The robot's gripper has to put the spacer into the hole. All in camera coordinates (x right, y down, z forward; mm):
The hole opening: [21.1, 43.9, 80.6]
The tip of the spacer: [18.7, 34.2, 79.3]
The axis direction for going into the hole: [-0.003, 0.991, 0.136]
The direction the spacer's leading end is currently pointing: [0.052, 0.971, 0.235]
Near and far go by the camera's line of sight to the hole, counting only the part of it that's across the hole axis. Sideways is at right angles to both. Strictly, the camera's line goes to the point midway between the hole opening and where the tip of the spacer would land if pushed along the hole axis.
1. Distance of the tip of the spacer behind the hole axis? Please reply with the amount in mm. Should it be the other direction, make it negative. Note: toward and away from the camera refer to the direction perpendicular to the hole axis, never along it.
-0.7
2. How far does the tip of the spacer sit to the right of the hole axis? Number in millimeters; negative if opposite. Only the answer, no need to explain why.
-2.3
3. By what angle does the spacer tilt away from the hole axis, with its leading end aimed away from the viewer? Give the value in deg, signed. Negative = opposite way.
+6
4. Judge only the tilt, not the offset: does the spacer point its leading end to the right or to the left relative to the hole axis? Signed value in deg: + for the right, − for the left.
+1
